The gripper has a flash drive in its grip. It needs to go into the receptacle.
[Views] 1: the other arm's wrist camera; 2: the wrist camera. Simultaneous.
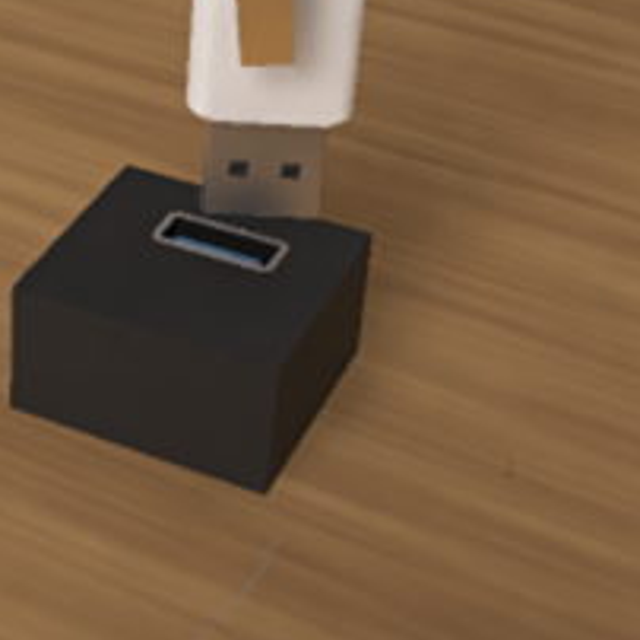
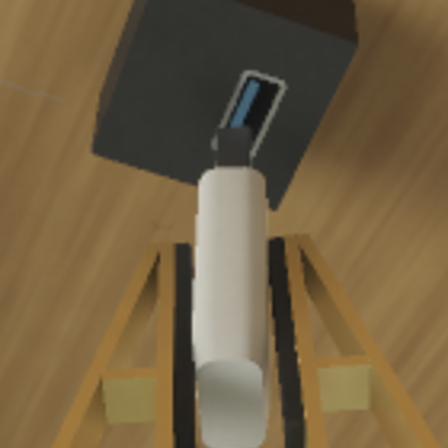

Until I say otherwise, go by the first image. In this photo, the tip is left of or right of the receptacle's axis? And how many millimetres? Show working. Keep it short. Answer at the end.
Tip at (259, 205), receptacle at (220, 241)
Gap along the axis ≈ 5.9 mm
Pushed straight in, it lands at (255, 253)
Its miss has a component of 36.0 px right
Scale that way ≈ 9.5 px/mm
Offset = 36.0 / 9.5 = 3.8 mm
=> 3.8 mm right
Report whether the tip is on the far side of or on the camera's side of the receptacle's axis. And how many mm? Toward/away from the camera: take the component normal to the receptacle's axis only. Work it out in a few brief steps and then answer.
The first image: tip at (259, 205), receptacle at (220, 241)
The second image: tip at (235, 163), receptacle at (248, 115)
Let g be the gap along the axis, d the offset away from the first image's camera, and s the offset to the right in the first image
s ≈ 3.8 mm
In the first image it looks 4.0 mm out along the axis: 0.84 g + 0.54 d - 0.01 s = 4.0
In the second image it looks -1.8 mm across the axis (right is positive): 1.0 d - 0.02 s = -1.8
Solving: g = 5.9 mm, d = -1.7 mm
=> 1.7 mm to the camera's side
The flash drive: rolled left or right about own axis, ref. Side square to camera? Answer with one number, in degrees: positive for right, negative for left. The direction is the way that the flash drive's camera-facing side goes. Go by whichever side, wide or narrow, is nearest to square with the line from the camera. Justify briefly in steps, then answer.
Across its tip, its midline runs from (201, 202) to (317, 209)
Square to the camera, that would run from (201, 200) to (317, 211)
So it's rolled about 4° right
=> +4
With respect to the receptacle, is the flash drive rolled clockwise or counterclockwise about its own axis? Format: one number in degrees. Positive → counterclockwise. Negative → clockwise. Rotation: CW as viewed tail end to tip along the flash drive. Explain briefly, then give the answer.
Across its tip, its midline runs from (201, 202) to (317, 209)
Matched to the receptacle, that would run from (206, 190) to (314, 221)
So it's rolled about 23° counterclockwise
=> +23
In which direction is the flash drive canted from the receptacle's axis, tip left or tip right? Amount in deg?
0 degrees
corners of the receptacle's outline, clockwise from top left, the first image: (176, 215), (282, 246), (266, 268), (157, 236)
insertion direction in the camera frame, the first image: [-0.01, 0.87, 0.49]
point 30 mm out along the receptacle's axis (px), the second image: (248, 254)
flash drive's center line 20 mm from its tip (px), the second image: (233, 257)
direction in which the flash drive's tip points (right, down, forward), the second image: [0.00, -0.66, 0.75]
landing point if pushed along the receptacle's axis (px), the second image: (235, 138)
